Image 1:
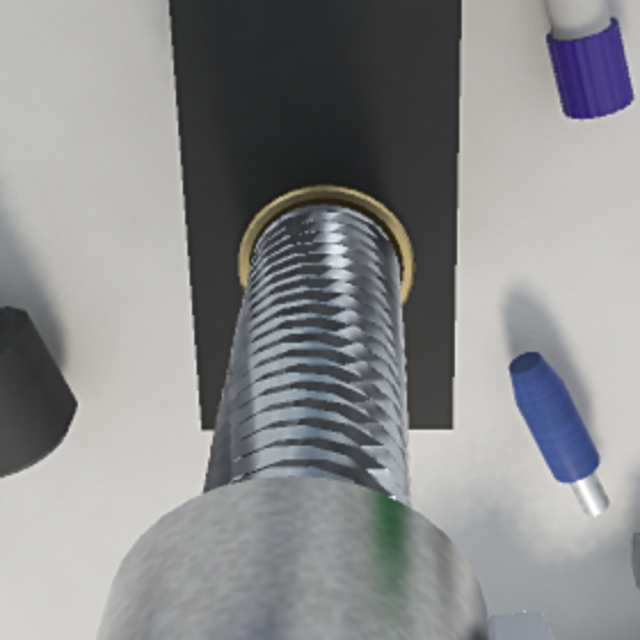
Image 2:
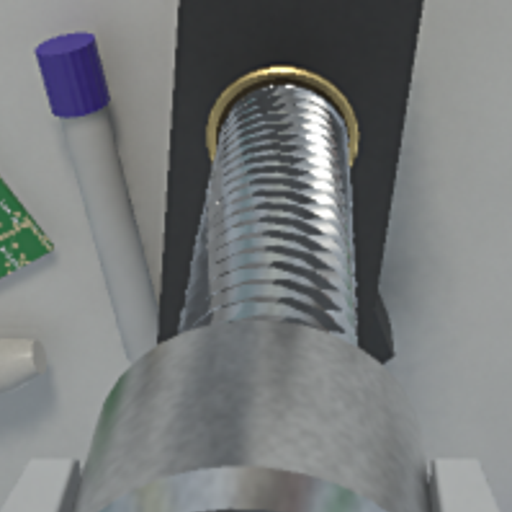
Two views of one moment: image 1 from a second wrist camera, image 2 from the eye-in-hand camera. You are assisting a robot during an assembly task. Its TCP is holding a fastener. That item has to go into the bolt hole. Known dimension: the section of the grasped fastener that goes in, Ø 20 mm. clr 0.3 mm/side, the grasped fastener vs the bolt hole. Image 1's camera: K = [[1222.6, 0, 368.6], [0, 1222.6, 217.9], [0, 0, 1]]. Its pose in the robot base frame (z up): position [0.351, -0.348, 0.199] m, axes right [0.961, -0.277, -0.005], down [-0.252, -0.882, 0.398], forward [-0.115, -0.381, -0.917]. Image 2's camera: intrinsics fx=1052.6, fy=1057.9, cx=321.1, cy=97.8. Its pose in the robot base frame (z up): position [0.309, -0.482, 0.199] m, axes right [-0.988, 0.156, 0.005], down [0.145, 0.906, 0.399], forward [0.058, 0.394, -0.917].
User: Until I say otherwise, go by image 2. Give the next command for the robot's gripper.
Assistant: It's lined up and straight, so push it straight in.
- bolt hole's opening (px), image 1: [326, 269]
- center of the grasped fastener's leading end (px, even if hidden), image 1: [324, 269]
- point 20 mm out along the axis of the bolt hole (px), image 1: [319, 343]
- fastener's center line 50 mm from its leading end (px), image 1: [307, 500]
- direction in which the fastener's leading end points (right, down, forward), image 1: [0.00, -0.40, 0.92]
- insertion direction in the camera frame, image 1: [0.01, -0.40, 0.92]
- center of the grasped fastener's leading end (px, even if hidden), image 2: [283, 141]
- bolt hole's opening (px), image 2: [282, 140]
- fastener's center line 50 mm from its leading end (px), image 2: [268, 341]
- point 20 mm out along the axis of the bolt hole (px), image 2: [278, 204]
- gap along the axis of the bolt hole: 0.0 cm
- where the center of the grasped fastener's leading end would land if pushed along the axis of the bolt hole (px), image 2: [283, 140]
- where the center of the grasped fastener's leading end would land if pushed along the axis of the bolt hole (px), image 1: [324, 268]
